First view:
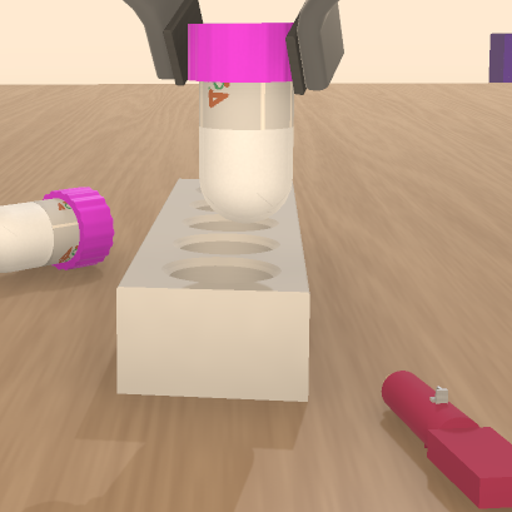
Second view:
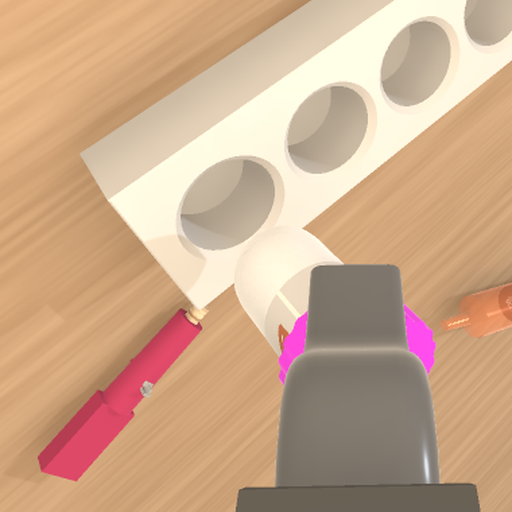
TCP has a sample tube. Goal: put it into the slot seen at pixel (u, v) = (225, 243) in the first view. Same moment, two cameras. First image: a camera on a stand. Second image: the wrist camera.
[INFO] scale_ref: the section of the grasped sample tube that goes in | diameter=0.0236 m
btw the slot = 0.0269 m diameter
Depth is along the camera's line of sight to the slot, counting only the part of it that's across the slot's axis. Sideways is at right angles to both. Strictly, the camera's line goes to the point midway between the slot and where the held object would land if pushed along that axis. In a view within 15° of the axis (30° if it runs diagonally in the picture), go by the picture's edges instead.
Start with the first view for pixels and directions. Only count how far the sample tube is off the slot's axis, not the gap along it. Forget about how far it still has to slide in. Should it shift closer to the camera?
No

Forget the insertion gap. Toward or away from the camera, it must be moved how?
Away from the camera

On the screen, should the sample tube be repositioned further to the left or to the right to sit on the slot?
It should be repositioned further to the left.
